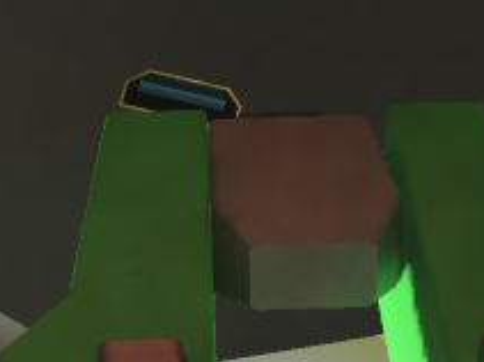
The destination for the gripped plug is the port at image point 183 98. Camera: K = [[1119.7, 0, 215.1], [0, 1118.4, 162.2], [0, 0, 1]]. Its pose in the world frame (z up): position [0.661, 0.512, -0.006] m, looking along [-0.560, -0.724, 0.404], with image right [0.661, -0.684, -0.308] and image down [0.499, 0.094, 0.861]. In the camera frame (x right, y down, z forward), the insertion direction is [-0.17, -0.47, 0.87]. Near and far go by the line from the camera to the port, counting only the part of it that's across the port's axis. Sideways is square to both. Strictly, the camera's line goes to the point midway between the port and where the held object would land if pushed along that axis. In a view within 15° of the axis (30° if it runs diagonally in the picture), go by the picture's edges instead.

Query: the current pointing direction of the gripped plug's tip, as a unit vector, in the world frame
[-0.72, -0.69, 0.05]
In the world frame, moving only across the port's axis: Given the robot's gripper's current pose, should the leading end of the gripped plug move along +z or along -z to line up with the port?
+z
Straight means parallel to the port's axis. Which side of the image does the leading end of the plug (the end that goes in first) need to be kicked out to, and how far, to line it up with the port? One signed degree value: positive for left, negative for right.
6°
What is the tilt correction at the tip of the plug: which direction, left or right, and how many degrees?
Left, 6°
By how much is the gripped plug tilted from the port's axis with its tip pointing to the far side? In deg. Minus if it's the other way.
8
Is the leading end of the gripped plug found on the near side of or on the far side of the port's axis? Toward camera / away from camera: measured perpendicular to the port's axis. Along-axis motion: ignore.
Far side
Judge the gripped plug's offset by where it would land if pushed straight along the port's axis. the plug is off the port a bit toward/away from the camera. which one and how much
away, 3.9 mm
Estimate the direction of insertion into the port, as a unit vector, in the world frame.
[-0.83, -0.56, 0.00]
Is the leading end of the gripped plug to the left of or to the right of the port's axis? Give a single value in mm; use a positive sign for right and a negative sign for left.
9.4
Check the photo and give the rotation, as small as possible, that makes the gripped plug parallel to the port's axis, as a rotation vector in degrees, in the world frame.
[2, -2, -10]
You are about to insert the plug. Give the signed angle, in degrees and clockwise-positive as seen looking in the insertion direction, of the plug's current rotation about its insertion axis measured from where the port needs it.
-19°
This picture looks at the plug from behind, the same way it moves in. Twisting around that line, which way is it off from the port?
Counterclockwise.
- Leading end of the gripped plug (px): [281, 129]
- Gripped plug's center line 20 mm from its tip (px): [296, 200]
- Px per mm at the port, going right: 8.1
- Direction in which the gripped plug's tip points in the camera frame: [-0.02, -0.39, 0.92]
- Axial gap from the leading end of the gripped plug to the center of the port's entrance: 9.7 mm
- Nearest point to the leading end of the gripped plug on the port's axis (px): [195, 133]
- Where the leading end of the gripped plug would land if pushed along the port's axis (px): [264, 95]
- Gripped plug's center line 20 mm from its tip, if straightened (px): [324, 216]
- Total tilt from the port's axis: 10 degrees
